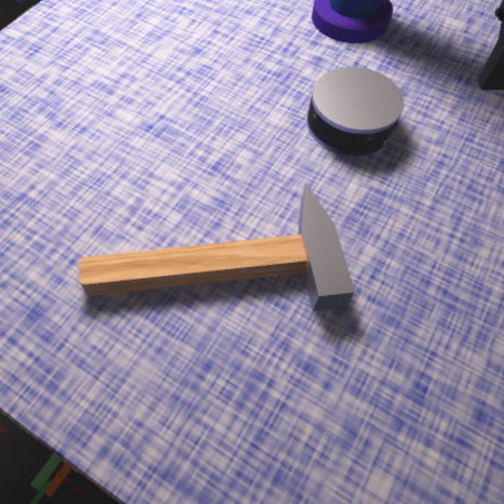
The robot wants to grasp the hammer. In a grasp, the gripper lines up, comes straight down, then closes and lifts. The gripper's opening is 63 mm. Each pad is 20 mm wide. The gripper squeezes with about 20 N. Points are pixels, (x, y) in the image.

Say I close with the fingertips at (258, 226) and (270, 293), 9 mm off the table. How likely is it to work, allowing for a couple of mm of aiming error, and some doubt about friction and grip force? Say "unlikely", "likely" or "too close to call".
likely
